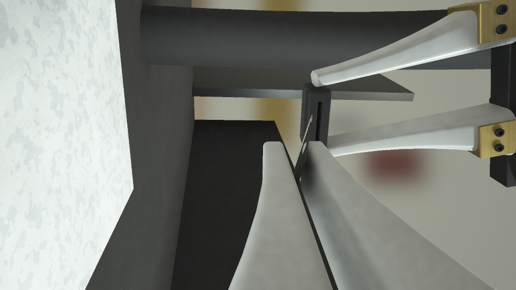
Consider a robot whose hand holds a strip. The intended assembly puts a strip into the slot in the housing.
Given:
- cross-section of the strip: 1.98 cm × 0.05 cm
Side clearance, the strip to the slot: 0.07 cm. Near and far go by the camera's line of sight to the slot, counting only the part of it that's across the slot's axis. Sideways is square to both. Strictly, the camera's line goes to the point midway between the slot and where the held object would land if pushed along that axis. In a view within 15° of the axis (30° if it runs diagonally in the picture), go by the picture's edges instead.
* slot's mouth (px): (318, 123)
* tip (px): (304, 137)
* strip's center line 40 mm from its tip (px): (296, 180)
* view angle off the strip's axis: 18°
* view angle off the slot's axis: 18°
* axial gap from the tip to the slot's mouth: 24.7 mm
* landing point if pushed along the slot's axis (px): (299, 121)
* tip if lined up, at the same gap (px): (326, 140)
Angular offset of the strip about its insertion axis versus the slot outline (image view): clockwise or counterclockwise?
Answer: clockwise
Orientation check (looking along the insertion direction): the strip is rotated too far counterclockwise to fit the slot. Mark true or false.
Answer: False
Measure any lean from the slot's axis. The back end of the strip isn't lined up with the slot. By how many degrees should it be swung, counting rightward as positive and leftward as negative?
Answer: +8°
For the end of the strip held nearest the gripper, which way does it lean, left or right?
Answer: left
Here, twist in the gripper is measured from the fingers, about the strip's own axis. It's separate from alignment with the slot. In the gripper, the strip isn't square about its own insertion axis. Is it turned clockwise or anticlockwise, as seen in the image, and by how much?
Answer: clockwise, 14°
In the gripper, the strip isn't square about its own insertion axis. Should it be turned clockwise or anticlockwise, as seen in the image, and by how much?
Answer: anticlockwise, 14°
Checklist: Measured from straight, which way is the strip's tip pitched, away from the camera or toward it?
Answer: The tip is pitched 4° away from the camera.
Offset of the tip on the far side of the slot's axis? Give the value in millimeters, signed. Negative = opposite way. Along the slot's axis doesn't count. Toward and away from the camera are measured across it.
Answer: -4.6
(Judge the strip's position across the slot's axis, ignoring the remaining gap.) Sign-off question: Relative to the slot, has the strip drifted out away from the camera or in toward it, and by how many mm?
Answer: In toward the camera, 4.6 mm
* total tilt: 9°
